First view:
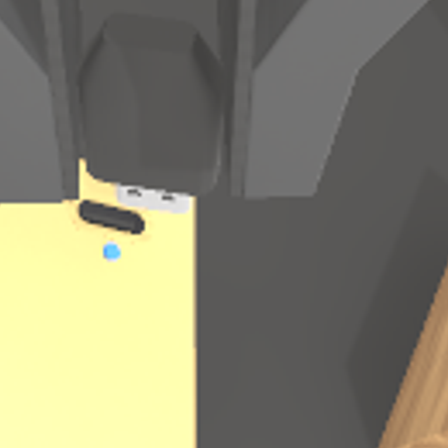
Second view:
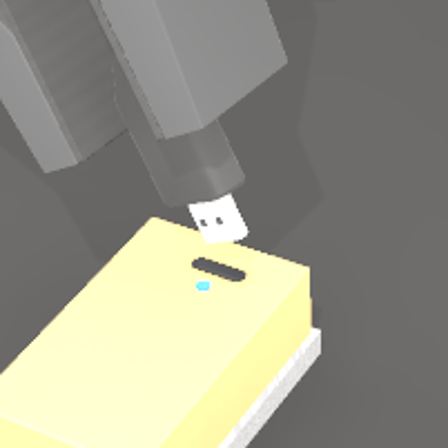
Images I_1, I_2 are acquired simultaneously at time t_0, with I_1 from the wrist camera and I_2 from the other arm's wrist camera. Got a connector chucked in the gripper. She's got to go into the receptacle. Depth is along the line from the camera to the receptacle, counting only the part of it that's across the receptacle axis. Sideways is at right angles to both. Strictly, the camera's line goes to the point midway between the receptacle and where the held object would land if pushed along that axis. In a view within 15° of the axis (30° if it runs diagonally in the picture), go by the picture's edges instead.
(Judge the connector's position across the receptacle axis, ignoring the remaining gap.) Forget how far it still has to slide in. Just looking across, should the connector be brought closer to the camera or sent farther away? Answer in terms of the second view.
farther away

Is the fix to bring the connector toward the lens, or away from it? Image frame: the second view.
Away from the lens, 1.0 mm.

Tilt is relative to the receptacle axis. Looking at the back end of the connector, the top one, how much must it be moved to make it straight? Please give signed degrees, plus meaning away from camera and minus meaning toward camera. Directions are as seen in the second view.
-23°

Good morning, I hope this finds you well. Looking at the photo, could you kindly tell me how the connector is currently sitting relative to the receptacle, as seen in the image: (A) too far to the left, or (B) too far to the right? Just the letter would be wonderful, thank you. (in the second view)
B

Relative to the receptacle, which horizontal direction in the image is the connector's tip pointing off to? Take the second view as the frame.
Right

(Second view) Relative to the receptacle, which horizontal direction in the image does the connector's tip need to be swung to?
Left
